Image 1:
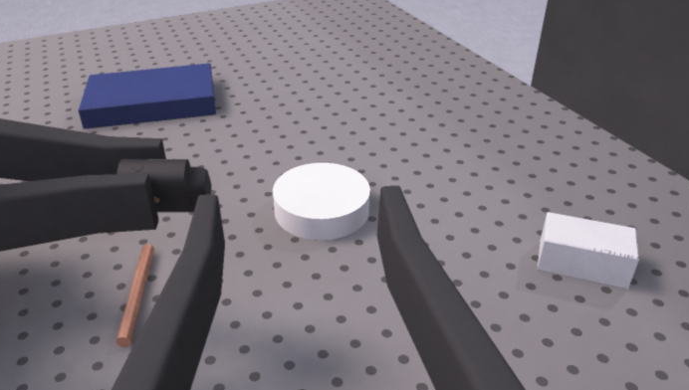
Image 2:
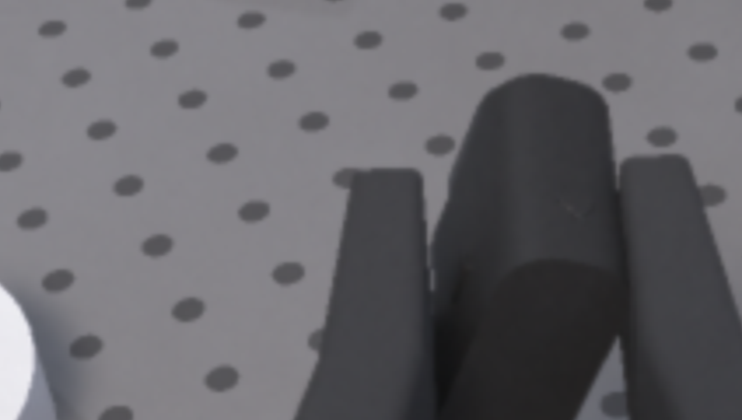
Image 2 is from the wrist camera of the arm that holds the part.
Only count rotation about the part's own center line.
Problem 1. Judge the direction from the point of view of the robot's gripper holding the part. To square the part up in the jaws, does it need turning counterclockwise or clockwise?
counterclockwise

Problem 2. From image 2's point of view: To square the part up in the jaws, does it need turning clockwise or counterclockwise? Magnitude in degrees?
20° counterclockwise

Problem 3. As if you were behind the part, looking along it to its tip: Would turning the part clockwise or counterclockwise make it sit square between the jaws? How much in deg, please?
20° counterclockwise
